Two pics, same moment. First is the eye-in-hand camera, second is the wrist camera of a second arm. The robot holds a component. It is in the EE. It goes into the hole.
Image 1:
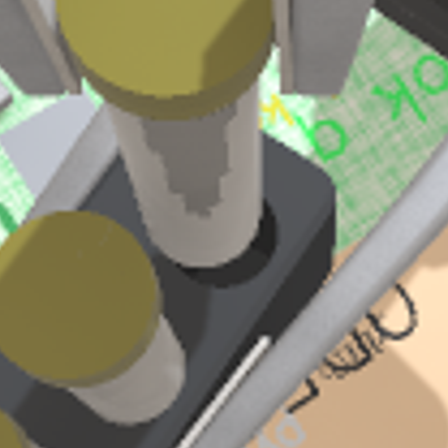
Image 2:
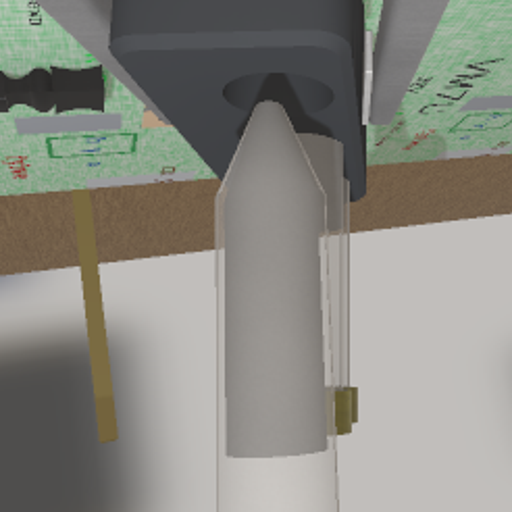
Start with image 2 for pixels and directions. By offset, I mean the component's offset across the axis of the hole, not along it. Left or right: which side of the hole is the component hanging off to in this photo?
left
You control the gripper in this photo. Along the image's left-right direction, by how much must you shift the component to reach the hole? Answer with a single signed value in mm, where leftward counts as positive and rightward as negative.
-2 mm
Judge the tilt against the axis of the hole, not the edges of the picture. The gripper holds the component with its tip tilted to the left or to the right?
The tip is tilted to the left.
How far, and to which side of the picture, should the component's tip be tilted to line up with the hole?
3° to the right
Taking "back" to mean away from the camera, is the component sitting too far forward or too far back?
too far back
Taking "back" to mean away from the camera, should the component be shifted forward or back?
forward
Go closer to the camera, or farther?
Closer.
